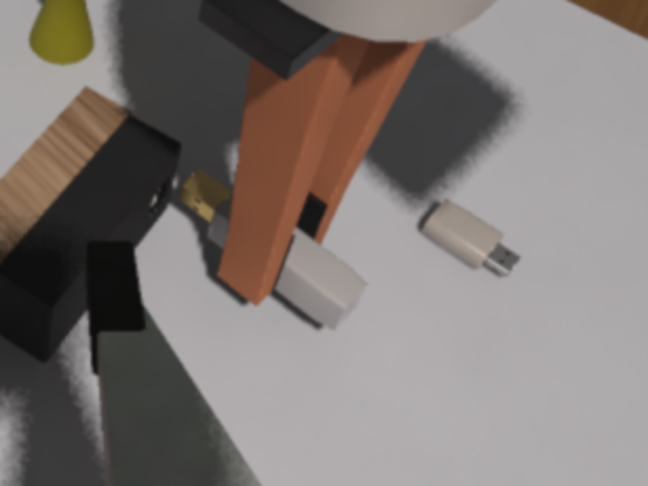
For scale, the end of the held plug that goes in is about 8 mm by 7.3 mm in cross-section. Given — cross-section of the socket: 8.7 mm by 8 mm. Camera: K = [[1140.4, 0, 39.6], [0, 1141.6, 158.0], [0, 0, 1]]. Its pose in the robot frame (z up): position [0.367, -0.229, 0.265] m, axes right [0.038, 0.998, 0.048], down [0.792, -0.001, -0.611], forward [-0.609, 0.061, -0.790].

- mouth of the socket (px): [157, 199]
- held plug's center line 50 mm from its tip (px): [339, 299]
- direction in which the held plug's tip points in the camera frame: [-0.71, -0.57, 0.40]
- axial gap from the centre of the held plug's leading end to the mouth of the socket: 5 mm
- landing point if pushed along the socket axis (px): [173, 176]
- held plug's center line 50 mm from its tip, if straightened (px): [355, 278]

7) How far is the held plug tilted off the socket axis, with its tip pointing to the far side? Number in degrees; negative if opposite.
6

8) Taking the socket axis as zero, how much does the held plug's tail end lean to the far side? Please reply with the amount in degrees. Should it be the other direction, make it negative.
-6

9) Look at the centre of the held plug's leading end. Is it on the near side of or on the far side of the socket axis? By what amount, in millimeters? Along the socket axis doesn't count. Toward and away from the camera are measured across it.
Can't tell exactly from this view: probably between 1 mm to the far side and 13 mm to the far side. I'd look again from closer, or from another side.

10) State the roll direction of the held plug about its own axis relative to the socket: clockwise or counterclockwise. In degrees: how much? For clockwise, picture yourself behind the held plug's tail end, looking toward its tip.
Unclear from this view: probably between 26° clockwise and 8° counterclockwise. A closer look or another angle would help.

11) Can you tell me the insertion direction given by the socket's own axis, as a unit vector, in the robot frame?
[-0.60, -0.80, 0.00]

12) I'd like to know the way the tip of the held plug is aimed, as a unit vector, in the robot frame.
[-0.73, -0.69, 0.00]
